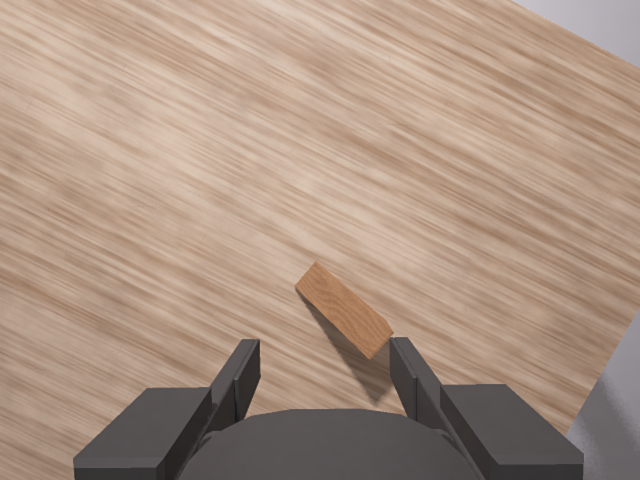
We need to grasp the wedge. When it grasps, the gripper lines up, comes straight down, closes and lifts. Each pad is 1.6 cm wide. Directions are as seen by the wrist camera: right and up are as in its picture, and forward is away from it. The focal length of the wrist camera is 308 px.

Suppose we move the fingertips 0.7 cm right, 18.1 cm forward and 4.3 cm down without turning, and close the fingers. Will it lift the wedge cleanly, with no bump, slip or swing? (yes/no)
no
